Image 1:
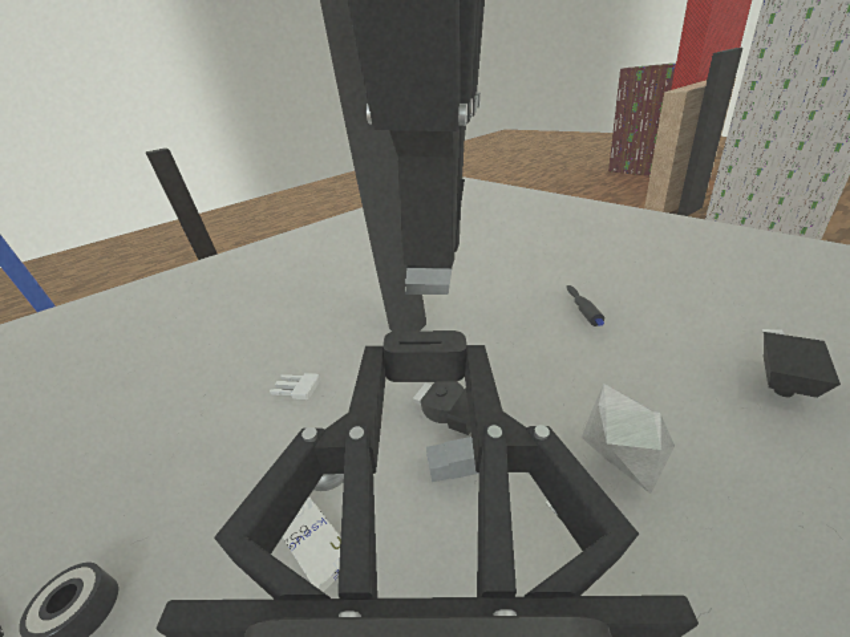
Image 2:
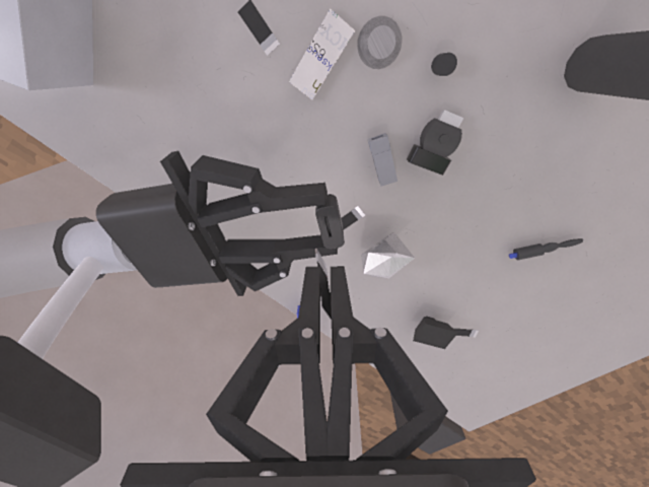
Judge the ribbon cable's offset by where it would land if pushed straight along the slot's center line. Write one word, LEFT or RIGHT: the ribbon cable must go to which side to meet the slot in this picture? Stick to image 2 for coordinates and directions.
RIGHT

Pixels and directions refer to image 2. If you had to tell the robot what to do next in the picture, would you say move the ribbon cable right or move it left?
I'd say move it right.

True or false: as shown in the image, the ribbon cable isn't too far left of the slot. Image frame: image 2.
False

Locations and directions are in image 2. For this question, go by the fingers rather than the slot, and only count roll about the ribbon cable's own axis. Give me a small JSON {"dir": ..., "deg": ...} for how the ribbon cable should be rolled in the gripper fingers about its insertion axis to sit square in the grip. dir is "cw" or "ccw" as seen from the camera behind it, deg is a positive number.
{"dir": "cw", "deg": 20}

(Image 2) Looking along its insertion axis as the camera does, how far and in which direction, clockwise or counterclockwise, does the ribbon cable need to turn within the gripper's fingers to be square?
It needs to turn 20° clockwise in the fingers.

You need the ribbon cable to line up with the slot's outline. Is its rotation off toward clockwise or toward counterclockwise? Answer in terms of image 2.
It's off toward counterclockwise.

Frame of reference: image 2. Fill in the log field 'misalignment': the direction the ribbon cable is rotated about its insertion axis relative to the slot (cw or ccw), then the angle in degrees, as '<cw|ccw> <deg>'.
ccw 10

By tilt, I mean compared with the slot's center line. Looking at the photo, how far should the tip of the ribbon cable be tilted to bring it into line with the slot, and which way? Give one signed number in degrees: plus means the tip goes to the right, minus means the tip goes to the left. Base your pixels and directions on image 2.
5°

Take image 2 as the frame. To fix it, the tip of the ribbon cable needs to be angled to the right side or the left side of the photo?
It needs to be angled to the right side.

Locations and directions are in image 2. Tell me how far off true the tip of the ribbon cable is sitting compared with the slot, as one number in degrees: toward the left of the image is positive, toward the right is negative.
5°

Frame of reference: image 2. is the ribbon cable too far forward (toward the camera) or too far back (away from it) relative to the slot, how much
too far back, 3.7 mm

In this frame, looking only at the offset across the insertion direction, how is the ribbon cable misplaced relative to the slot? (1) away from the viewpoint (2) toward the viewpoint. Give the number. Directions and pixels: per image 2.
1

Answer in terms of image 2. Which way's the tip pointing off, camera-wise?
Toward the camera.

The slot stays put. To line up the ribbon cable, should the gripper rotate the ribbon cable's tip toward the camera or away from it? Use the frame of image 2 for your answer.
Rotate the tip 5° away from the camera.
